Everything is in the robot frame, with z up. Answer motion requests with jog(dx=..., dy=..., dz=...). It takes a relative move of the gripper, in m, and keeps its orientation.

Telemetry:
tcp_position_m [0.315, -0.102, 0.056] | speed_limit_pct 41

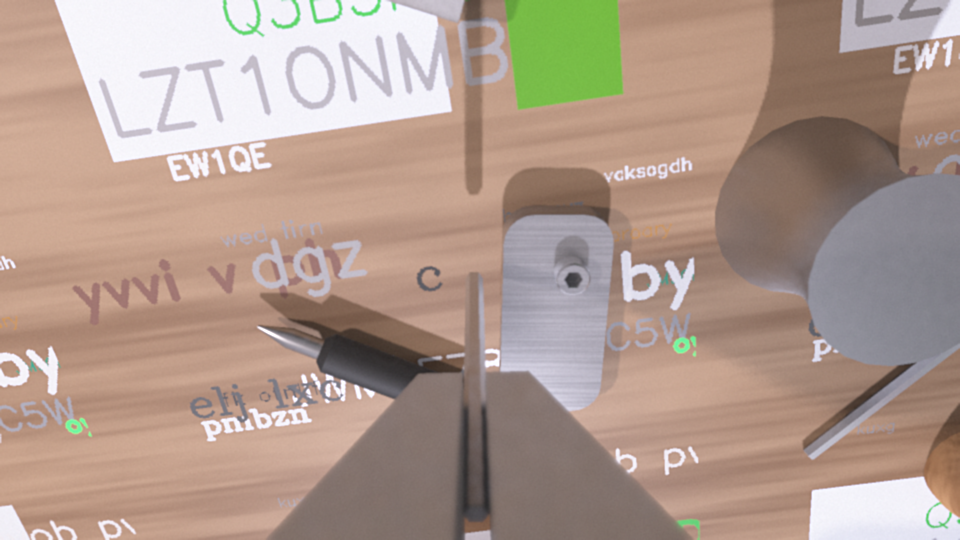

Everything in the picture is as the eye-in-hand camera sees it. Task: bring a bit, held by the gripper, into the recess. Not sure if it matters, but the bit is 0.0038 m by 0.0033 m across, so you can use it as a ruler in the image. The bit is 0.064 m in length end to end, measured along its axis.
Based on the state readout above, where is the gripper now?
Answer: [0.315, -0.102, 0.056]
